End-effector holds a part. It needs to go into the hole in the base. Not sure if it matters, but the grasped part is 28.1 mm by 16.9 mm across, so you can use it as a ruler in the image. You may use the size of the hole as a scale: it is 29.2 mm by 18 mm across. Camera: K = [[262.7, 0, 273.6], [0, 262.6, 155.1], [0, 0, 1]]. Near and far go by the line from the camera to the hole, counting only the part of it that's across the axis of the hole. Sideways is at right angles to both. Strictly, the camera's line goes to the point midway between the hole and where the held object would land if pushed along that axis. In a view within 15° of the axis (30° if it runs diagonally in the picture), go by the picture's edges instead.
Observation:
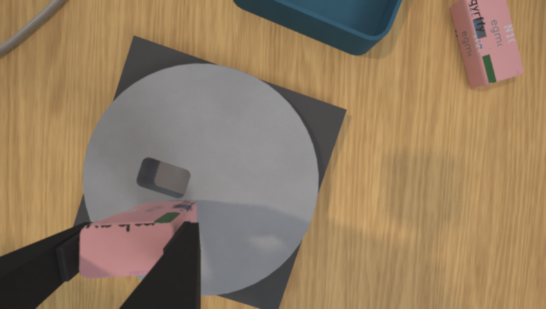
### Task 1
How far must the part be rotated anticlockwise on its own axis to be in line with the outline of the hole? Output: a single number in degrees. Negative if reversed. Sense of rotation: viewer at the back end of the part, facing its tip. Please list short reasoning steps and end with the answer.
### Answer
Across its tip, its midline runs from [169, 231] to [170, 202]
Matched to the hole, that would run from [164, 231] to [175, 202]
So it's rolled about 19° anticlockwise
Answer: -19
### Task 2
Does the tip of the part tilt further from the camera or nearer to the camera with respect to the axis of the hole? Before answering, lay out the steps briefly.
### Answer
If it were straight, the part would be seen about 24° from end-on
It's seen about 15° from end-on
Its back end leans 24 - 15 = 9° nearer to the camera, so its tip points further from the camera
Answer: Further
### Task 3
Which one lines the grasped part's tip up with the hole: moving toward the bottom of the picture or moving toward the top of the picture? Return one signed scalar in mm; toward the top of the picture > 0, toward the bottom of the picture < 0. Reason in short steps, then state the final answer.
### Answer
Tip at [170, 216], hole at [163, 178]
Gap along the axis ≈ 12.2 mm
Pushed straight in, it lands at [177, 211]
Its miss has a component of 35.9 px toward the bottom of the picture
Scale that way ≈ 1.7 px/mm
Offset = 35.9 / 1.7 = 21.1 mm
Answer: +21.1
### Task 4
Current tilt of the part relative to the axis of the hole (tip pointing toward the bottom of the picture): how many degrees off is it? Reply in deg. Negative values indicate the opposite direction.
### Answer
+1
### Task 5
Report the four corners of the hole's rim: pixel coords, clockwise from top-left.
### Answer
[144, 155], [192, 171], [182, 200], [134, 184]
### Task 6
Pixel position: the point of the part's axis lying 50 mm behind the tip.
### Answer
[138, 240]
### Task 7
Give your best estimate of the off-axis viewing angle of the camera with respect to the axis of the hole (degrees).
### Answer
22°
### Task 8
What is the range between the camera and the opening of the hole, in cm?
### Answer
16.8 cm
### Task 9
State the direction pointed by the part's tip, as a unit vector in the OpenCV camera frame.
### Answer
[-0.17, 0.06, 0.98]
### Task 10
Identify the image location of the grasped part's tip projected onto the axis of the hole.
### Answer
[154, 180]
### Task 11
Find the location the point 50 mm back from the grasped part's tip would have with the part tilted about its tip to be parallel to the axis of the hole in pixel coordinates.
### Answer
[119, 255]
